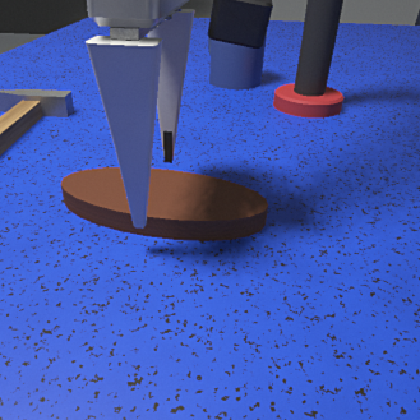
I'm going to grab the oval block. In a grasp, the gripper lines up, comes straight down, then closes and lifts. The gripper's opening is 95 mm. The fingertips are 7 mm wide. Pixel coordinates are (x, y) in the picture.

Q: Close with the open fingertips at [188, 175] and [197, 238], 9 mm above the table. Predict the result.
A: It's held firmly, and lifts cleanly.
